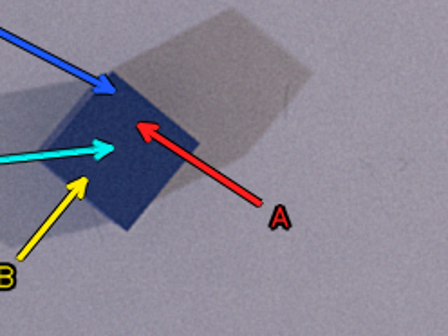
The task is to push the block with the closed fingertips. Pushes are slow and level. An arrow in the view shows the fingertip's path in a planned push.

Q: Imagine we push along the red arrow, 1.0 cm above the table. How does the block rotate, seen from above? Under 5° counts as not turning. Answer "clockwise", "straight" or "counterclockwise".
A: counterclockwise

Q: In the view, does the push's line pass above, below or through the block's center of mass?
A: Above it

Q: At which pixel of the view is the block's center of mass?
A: (112, 150)

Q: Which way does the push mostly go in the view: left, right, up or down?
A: left

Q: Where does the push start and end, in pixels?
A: From (259, 203) to (140, 125)
